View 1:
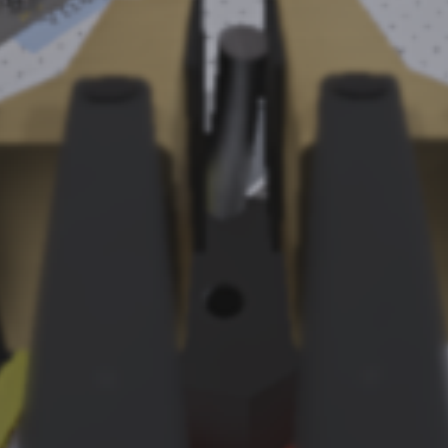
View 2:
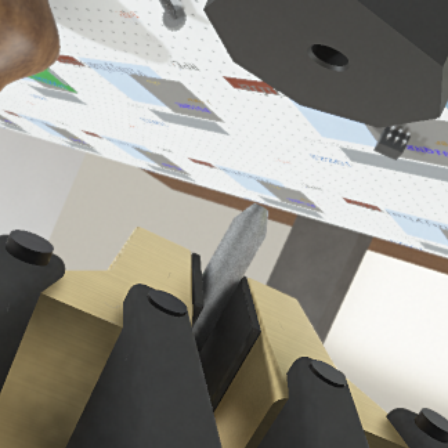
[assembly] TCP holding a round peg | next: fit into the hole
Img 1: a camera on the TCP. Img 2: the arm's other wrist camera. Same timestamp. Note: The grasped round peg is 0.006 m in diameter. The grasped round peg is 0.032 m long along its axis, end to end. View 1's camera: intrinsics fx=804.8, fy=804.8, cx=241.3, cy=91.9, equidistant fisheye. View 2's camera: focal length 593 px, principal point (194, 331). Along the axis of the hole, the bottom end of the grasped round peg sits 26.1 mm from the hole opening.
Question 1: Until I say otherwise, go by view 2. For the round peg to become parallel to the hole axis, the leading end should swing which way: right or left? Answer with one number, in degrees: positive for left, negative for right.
5.5
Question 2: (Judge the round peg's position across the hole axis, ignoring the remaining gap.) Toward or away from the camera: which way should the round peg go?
Away from the camera
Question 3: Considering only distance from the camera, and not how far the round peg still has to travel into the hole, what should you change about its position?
Move it farther from the camera
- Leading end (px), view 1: (222, 215)
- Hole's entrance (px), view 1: (224, 300)
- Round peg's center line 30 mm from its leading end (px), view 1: (242, 54)
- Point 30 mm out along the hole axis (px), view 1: (219, 189)
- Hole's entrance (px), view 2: (328, 58)
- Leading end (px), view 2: (261, 207)
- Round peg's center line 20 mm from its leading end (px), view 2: (199, 316)
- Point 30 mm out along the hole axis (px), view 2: (250, 231)
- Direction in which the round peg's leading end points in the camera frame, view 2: [0.49, -0.87, -0.05]
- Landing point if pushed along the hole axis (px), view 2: (330, 53)
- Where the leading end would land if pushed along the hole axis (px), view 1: (226, 308)
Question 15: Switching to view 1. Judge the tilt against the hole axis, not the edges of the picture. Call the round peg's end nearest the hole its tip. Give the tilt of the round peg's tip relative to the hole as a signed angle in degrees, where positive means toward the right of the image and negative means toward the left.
-5.5°
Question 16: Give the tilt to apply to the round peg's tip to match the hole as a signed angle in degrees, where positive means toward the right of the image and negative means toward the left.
+5.5°
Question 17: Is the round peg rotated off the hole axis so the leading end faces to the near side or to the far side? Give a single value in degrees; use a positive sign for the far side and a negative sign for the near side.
-0.3
